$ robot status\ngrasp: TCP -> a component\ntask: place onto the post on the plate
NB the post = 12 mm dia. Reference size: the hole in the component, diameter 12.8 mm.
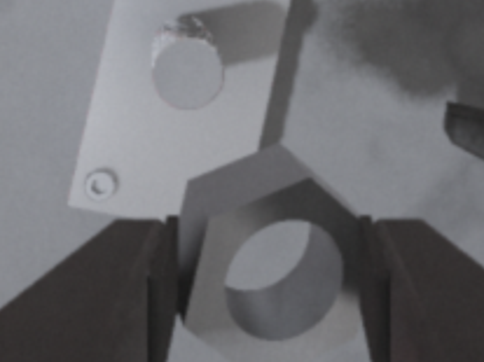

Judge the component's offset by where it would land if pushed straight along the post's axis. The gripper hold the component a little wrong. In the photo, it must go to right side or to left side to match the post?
Left side
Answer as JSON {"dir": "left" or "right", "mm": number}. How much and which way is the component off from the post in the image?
{"dir": "right", "mm": 6.4}
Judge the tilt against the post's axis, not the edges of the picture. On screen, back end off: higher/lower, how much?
Lower, 7°
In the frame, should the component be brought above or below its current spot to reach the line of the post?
Above
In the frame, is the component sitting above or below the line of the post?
Below
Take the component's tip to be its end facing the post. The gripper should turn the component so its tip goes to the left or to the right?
So the tip goes to the right.
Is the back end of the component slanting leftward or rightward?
It slants rightward.
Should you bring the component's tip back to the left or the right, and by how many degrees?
The right, 11°
